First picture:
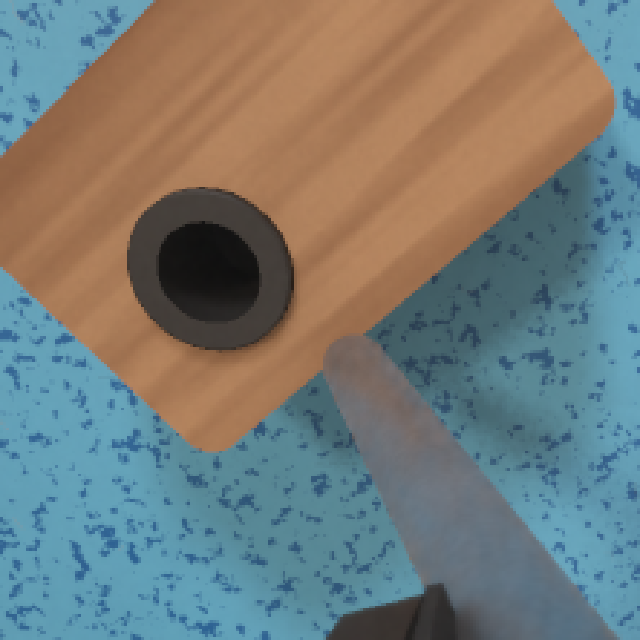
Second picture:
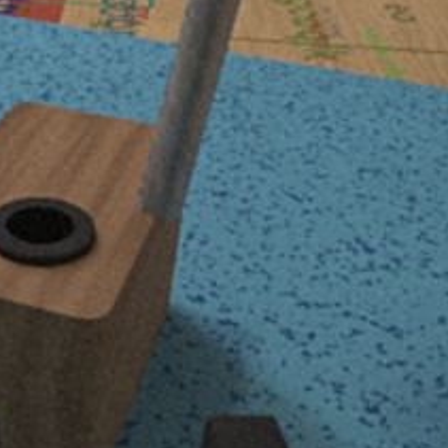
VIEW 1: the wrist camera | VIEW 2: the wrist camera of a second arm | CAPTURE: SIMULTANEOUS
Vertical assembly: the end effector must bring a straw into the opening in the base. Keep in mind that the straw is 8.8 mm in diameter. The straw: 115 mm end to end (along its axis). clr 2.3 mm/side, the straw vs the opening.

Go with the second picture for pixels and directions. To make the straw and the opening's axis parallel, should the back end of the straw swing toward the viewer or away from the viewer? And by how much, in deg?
13.0° toward
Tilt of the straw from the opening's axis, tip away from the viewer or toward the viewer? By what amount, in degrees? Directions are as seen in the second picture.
13.0° toward
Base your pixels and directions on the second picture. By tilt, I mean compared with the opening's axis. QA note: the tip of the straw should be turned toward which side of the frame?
Right
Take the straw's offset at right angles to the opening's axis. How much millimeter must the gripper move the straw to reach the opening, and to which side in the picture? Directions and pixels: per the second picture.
22.0 mm to the left
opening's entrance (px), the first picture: (209, 273)
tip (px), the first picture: (355, 366)
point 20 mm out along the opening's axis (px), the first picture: (165, 310)
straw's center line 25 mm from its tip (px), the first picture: (382, 409)
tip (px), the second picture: (158, 210)
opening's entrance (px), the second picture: (40, 224)
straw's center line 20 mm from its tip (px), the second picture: (185, 108)
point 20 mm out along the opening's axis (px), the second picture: (43, 131)
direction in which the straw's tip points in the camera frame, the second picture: [-0.19, 0.92, 0.34]
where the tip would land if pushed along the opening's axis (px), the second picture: (155, 228)
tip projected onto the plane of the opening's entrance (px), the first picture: (359, 357)
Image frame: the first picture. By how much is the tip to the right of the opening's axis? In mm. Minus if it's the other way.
18.6
